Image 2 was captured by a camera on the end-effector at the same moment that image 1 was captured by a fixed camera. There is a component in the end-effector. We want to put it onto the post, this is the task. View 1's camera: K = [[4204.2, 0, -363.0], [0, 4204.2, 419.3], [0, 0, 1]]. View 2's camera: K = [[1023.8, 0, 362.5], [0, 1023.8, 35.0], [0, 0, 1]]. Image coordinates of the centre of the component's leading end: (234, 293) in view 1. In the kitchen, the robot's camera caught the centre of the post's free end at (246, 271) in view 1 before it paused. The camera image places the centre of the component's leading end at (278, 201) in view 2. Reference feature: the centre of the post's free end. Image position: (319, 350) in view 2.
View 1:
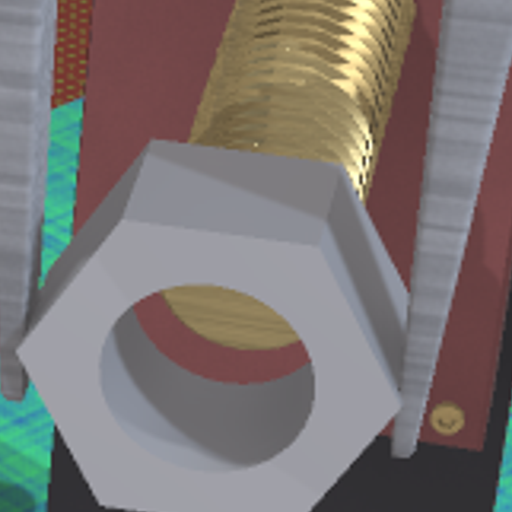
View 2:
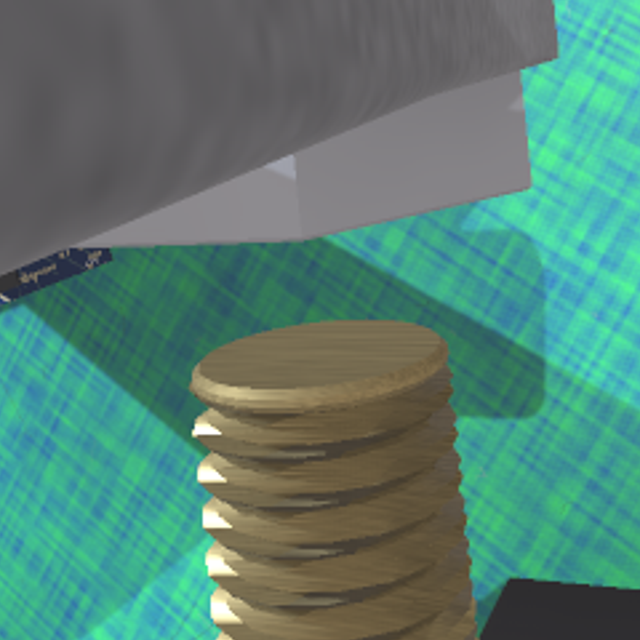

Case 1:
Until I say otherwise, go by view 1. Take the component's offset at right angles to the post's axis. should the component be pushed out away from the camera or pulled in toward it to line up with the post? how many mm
pushed out away from the camera, 5 mm
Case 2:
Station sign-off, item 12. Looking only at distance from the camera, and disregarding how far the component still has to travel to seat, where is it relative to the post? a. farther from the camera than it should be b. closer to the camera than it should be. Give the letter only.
b
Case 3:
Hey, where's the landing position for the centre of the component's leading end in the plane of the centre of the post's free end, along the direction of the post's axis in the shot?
(251, 236)
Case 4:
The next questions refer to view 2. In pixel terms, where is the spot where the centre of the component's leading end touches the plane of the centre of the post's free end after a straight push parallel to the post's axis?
(294, 367)
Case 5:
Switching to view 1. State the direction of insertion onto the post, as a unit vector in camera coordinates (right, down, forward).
[0.26, -0.52, 0.81]
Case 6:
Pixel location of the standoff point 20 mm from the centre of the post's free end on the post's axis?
(221, 354)
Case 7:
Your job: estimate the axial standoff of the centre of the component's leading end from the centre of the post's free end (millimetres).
14
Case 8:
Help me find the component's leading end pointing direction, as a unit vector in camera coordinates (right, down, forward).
[0.27, -0.51, 0.82]
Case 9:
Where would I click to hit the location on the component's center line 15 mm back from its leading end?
(214, 356)
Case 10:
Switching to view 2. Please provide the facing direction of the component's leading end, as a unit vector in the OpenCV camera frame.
[0.10, 0.99, -0.03]
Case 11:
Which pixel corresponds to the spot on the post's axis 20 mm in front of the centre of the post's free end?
(298, 128)
